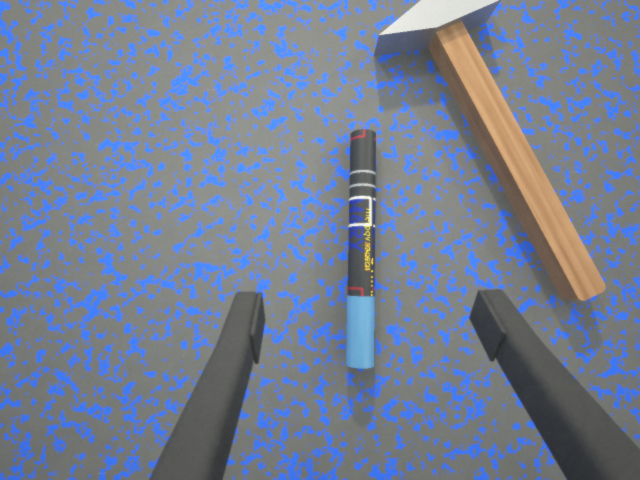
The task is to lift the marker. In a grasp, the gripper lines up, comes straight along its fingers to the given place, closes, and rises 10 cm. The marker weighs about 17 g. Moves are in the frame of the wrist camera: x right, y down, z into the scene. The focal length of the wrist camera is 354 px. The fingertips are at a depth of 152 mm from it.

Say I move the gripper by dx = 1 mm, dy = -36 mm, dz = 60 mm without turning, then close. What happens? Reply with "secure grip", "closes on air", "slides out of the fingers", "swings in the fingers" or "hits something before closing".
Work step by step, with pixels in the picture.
Open fingertips: (281, 227) and (431, 226)
Their height above the table: 11 mm
Way in: clear.
The fingers overlap it by 13 mm from their tips.
Width at the pads: 15 mm
Once gripped, the pads press on it head-on.
Weight: about 17 g
Center of mass: (361, 246)
The pads can hold that.
Answer: secure grip

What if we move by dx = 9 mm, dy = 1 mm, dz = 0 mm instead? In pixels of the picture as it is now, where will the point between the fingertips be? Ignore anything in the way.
(389, 306)

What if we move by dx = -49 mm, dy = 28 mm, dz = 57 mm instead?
(272, 334)

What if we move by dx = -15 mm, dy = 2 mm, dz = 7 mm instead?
(333, 306)

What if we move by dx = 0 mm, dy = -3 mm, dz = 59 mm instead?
(355, 282)
